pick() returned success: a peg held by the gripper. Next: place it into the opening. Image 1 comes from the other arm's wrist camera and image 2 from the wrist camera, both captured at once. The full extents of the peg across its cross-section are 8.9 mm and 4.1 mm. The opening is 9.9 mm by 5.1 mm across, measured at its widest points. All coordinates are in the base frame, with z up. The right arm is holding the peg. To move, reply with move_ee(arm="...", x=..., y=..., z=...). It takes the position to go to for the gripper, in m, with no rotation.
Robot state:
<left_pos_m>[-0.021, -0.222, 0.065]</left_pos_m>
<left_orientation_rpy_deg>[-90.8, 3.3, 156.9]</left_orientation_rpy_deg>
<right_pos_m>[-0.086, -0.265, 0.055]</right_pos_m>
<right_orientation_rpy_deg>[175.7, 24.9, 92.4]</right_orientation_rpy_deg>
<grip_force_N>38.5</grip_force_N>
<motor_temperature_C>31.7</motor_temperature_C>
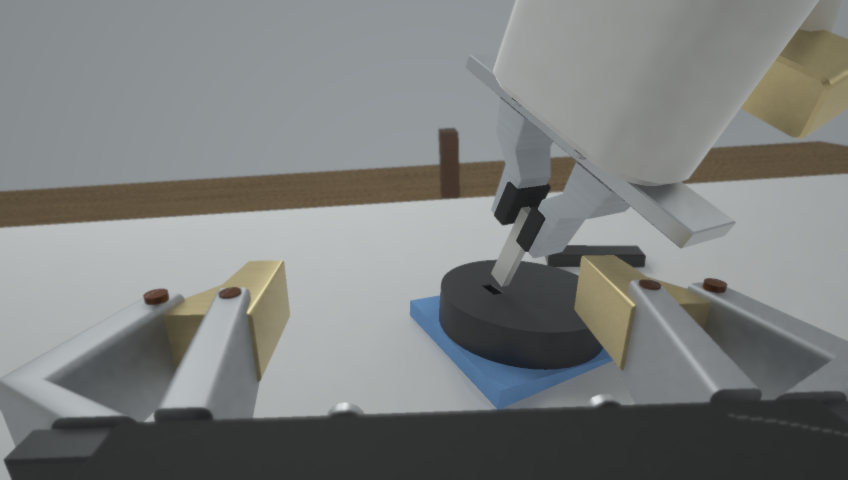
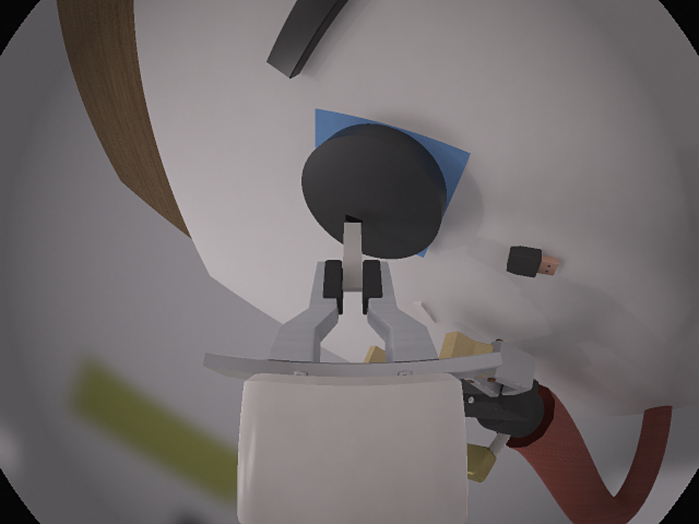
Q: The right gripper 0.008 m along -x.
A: move_ee(arm="right", x=-0.094, y=-0.265, z=0.055)
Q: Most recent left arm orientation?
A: [-90.8, 3.3, 156.9]
